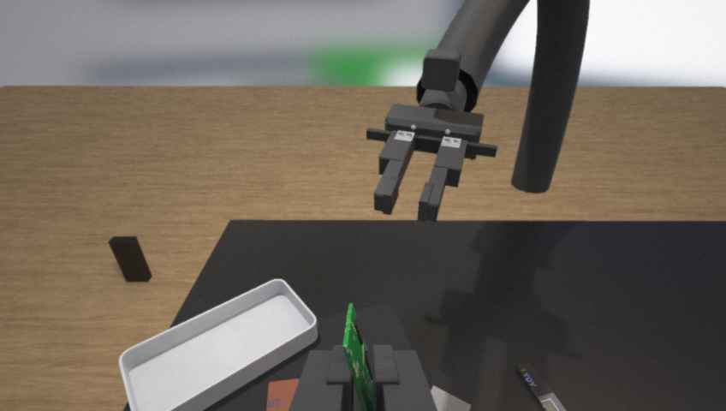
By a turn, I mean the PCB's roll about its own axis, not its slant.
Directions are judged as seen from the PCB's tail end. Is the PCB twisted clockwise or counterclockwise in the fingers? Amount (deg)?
Counterclockwise, 17.3°
